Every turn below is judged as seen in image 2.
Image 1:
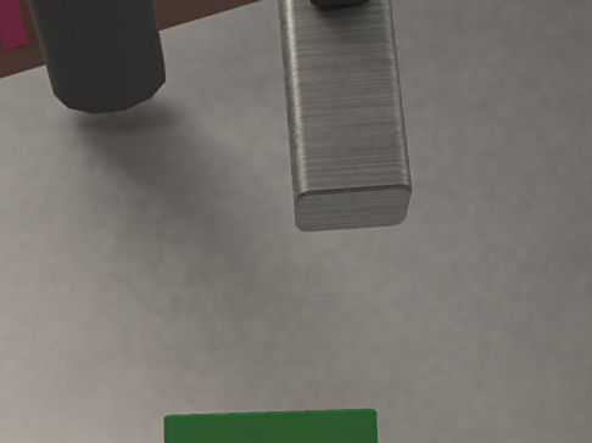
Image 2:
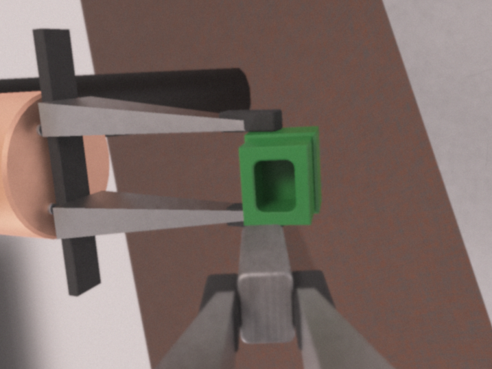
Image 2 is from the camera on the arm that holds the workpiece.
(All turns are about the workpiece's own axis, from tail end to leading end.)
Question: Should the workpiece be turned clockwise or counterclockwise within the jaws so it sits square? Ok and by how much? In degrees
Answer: 0°
